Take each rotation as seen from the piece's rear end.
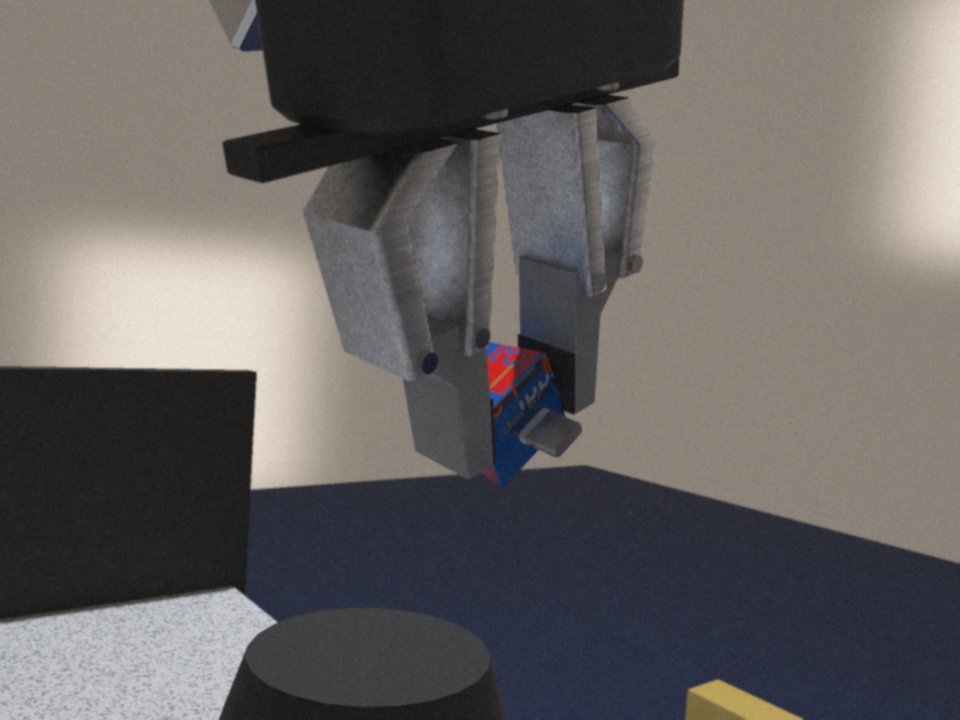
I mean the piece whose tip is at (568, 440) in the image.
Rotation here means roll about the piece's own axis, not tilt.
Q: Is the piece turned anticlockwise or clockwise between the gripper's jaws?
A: clockwise
